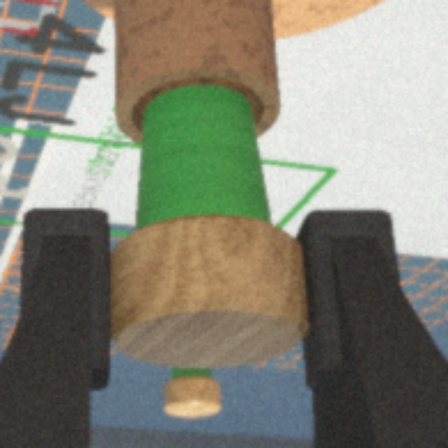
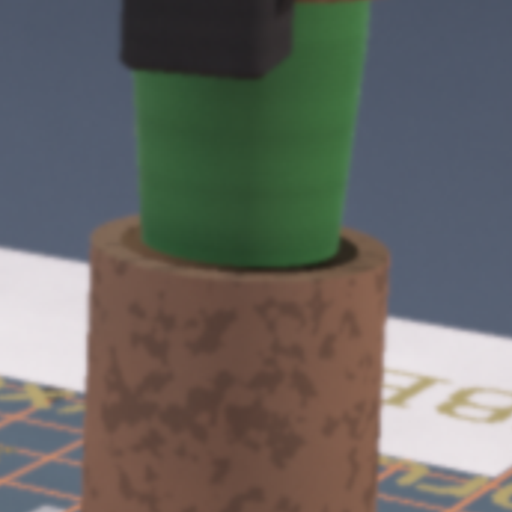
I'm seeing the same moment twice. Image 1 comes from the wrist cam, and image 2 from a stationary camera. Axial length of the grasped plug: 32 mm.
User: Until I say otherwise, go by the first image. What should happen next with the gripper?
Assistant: It's lined up and straight, so push it straight in.
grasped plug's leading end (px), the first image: (197, 115)
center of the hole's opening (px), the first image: (197, 114)
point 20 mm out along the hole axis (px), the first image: (204, 248)
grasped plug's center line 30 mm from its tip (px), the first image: (207, 323)
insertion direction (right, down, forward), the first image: [0.00, -0.91, 0.41]
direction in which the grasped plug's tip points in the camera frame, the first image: [0.00, -0.91, 0.41]
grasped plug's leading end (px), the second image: (238, 242)
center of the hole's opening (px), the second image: (238, 244)
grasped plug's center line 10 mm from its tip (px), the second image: (244, 114)
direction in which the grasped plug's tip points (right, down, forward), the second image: [-0.01, 0.99, 0.16]
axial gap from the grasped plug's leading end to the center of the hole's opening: 0.1 mm
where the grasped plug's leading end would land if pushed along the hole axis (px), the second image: (238, 244)
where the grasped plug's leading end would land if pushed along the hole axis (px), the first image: (197, 114)
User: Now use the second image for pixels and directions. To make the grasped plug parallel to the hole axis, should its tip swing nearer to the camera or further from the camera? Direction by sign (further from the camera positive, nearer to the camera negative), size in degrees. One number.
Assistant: 0
